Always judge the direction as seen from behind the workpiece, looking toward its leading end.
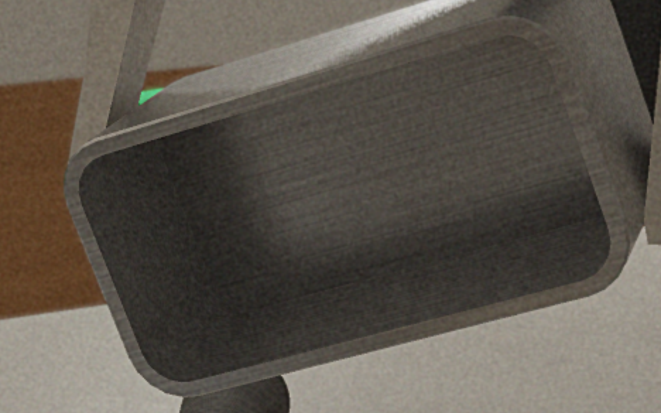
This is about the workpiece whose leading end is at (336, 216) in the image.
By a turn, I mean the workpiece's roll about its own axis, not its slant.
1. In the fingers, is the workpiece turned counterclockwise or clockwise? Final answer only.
clockwise

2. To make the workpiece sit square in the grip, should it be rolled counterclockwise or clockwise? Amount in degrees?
20 degrees counterclockwise
